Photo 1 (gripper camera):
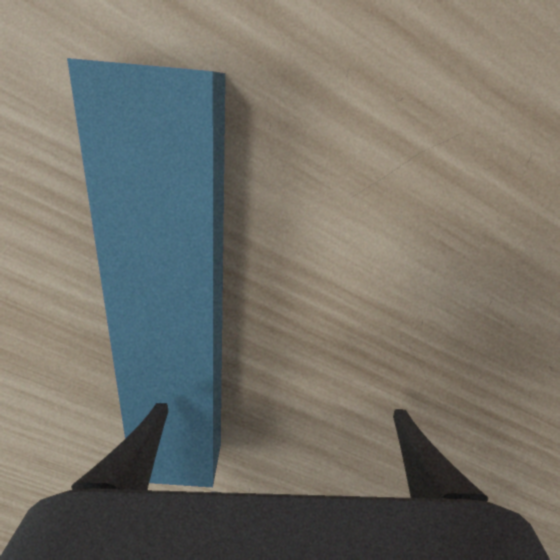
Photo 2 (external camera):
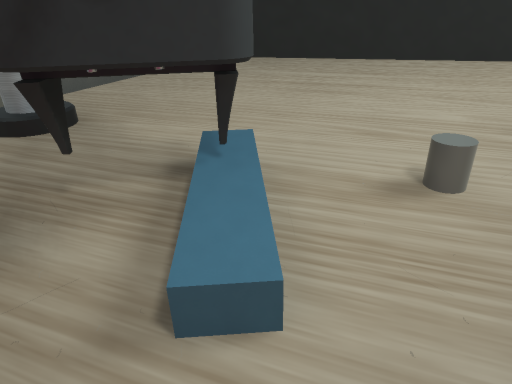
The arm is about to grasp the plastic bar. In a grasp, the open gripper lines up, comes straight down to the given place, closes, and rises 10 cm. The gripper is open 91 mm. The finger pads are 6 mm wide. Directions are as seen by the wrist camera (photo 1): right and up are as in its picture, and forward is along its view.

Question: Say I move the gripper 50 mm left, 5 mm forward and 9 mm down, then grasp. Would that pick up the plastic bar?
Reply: No
